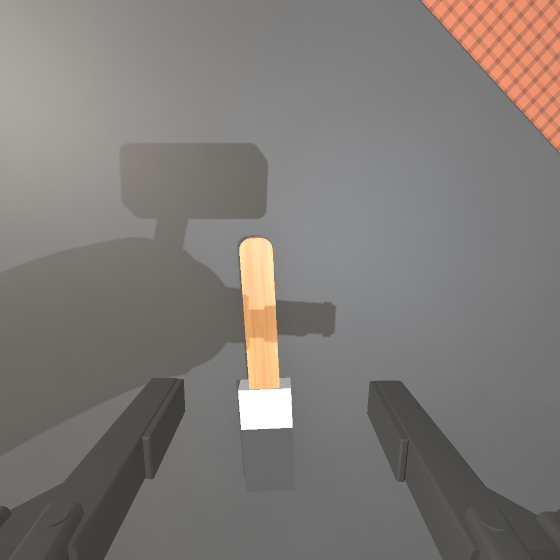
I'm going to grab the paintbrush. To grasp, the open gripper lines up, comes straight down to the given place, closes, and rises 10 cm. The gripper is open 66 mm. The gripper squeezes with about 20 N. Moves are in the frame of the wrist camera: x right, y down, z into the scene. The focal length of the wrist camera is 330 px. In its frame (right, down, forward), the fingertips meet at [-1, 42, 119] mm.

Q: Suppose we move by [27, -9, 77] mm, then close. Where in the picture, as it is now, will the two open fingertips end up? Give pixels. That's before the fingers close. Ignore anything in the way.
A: [267, 334] and [378, 336]

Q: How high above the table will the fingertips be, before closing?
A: 5 mm

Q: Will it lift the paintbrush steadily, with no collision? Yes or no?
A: No

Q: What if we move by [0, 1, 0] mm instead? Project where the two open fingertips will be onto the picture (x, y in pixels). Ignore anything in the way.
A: [184, 398] and [367, 400]

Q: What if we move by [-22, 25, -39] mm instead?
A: [45, 553] and [318, 556]

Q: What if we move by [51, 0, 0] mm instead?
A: [326, 394] and [509, 397]

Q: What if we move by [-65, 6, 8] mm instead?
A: [22, 402] and [194, 404]
